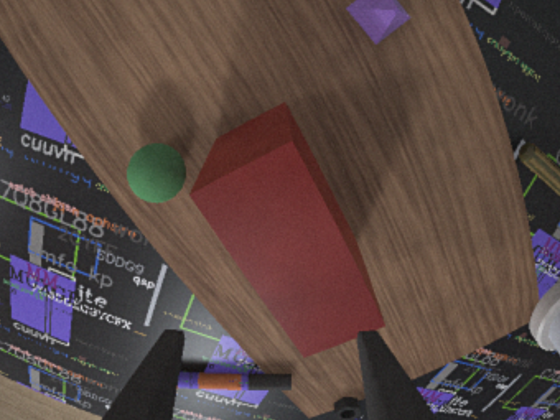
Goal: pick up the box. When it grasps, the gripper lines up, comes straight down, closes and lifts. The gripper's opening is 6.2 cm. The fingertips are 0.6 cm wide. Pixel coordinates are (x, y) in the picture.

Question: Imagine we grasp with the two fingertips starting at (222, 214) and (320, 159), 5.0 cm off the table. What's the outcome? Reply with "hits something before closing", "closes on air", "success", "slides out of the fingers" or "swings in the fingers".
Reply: success
